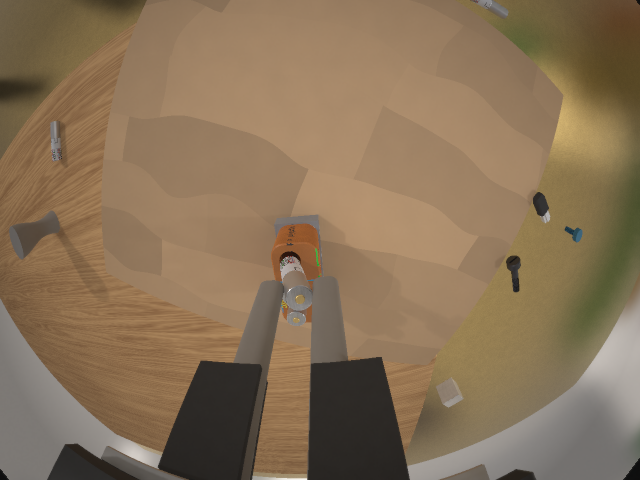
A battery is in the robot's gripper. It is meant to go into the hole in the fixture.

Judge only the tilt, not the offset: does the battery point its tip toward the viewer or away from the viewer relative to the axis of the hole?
Away
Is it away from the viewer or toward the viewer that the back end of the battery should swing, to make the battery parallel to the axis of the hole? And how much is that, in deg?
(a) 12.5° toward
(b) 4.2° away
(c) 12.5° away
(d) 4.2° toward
c
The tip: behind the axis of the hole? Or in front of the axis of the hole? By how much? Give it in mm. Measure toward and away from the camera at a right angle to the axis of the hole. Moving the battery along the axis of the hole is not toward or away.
1.7 mm behind
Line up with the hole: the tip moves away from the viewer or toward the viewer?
Toward
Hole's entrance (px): (290, 261)
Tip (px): (290, 265)
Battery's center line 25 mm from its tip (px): (294, 279)
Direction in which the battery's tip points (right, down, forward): [-0.20, -0.20, 0.96]
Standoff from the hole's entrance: 3.8 mm
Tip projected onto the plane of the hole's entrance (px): (290, 263)
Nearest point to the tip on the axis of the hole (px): (289, 263)
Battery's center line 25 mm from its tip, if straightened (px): (286, 286)
